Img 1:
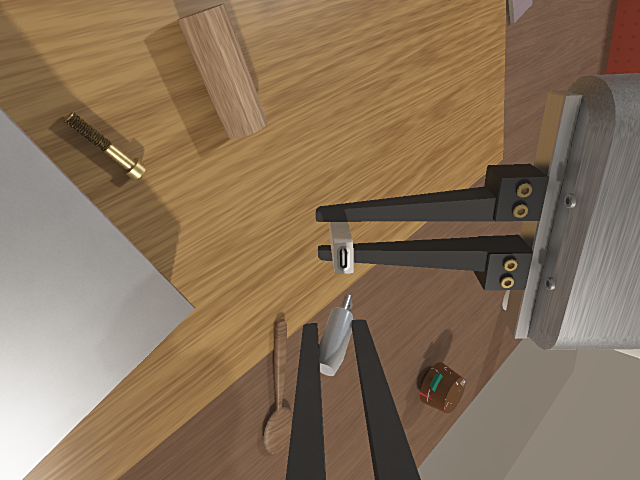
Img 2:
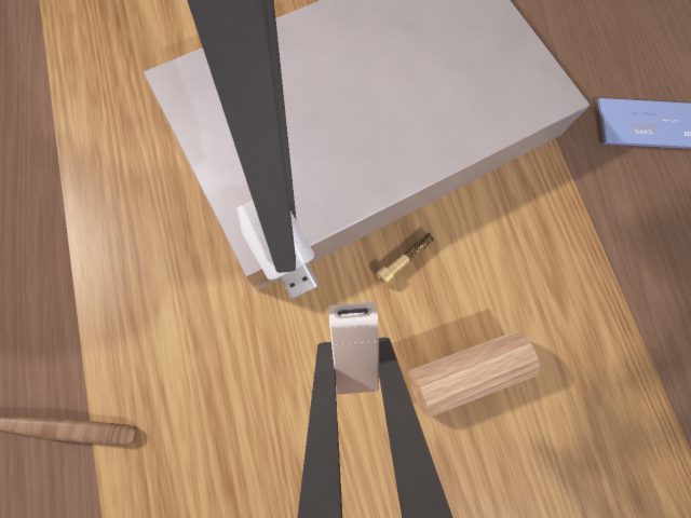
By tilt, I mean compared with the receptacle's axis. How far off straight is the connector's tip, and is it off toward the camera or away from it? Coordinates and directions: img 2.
25°, toward the camera
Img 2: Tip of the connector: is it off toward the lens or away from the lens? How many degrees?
Toward the lens, 25°
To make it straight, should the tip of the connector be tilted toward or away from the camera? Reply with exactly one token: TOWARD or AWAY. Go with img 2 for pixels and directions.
AWAY
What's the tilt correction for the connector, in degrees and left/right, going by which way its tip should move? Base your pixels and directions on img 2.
23° left
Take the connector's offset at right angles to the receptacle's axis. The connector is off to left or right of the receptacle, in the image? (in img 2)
Left
